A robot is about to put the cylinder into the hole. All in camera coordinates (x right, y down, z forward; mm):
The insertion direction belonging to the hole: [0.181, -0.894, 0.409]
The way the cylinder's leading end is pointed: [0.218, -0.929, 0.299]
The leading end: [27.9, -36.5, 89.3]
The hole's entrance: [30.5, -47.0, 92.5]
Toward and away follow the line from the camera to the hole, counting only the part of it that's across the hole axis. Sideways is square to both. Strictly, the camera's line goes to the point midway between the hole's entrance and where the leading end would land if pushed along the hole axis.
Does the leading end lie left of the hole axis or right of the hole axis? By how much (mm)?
Left, 1 mm
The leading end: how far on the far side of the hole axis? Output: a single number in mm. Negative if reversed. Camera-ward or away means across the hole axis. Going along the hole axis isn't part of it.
+1
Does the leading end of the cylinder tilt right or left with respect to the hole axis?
Right
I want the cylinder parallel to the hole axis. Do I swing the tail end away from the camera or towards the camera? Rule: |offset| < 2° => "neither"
Towards
